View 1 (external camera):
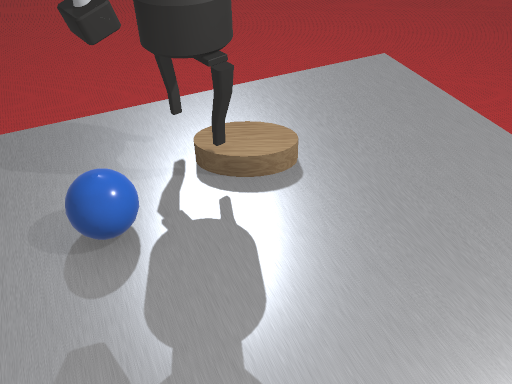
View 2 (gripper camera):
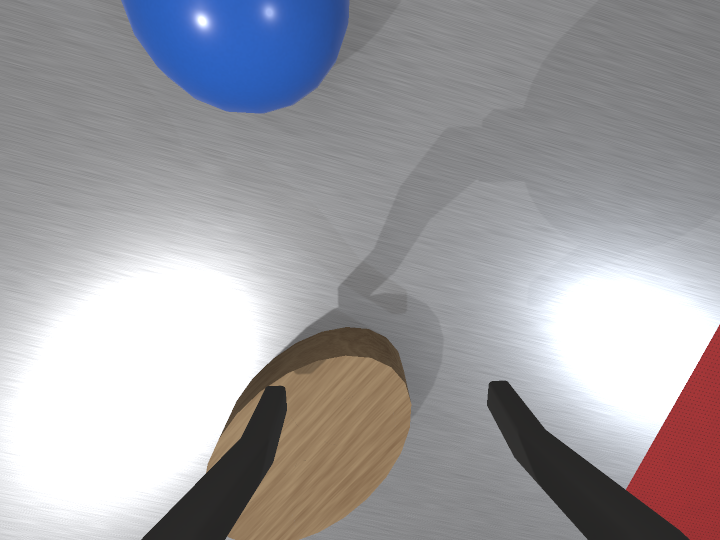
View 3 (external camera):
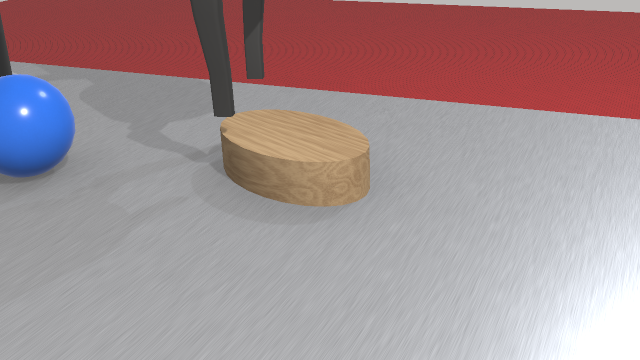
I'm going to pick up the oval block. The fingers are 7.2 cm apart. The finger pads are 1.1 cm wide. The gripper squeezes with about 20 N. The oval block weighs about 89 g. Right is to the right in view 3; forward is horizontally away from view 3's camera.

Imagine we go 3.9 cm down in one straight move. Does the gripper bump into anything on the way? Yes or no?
Yes
